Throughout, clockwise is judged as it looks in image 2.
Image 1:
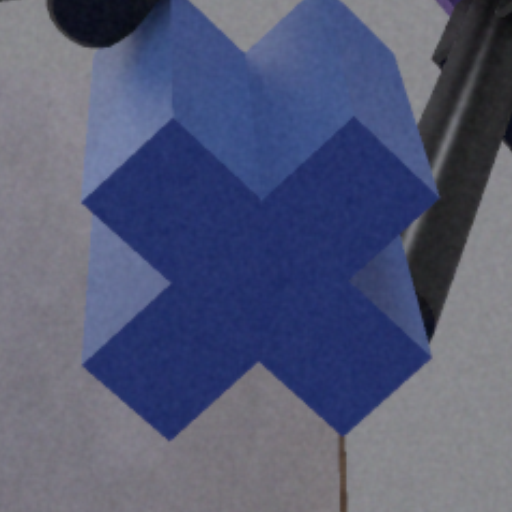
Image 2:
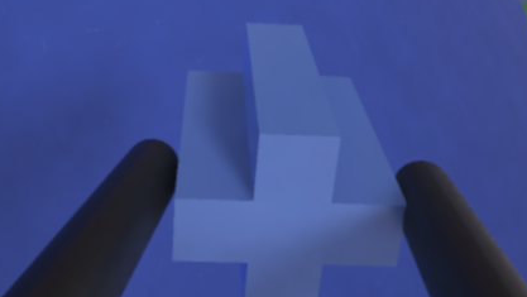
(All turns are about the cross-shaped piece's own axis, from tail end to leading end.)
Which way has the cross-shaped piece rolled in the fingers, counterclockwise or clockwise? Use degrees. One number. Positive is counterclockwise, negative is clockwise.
-3
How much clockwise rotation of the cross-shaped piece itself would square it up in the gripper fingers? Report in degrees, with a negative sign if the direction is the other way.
-3
